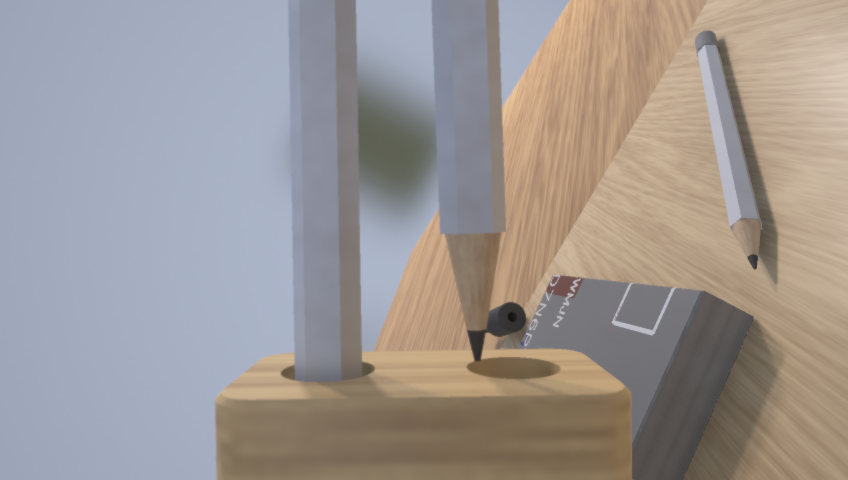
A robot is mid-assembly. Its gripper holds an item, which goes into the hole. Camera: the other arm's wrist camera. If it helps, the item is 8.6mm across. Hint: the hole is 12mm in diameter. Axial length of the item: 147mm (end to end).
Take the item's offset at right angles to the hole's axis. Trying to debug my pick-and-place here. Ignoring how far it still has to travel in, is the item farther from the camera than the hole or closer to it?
Farther

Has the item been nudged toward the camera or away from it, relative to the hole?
Away from it

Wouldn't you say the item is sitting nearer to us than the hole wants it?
No

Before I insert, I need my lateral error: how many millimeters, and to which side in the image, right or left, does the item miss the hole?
4.6 mm, left
